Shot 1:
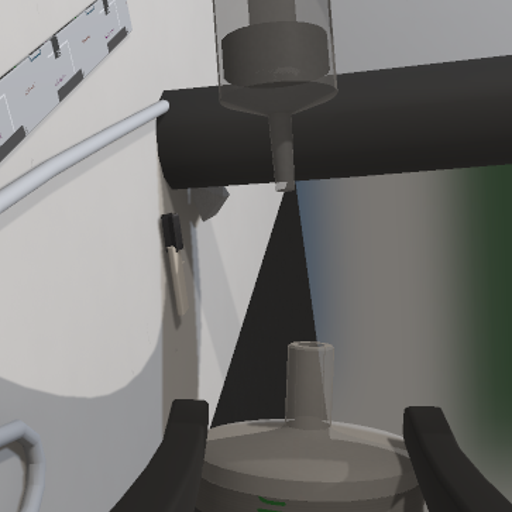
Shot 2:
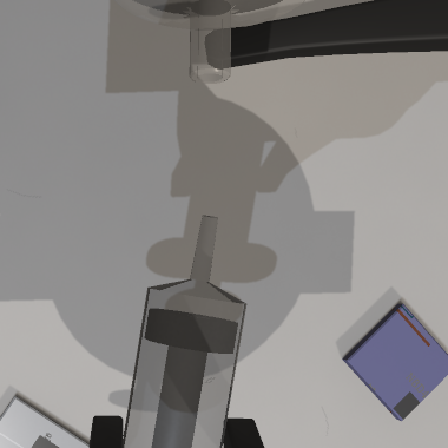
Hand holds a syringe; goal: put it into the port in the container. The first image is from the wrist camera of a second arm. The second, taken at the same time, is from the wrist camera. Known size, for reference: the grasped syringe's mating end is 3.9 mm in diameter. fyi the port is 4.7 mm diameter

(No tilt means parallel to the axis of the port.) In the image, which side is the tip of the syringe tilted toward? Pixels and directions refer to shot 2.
Right
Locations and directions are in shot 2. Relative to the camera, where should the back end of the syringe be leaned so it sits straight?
Toward the camera
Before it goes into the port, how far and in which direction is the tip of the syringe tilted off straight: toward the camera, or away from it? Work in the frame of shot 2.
6° toward the camera
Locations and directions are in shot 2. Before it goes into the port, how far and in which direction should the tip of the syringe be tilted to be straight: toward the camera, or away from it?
6° away from the camera
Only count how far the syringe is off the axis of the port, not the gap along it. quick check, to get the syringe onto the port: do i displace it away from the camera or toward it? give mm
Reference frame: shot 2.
toward the camera, 5.4 mm
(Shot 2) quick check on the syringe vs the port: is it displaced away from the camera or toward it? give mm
away from the camera, 5.4 mm
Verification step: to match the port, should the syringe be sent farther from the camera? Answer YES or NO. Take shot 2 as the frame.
NO
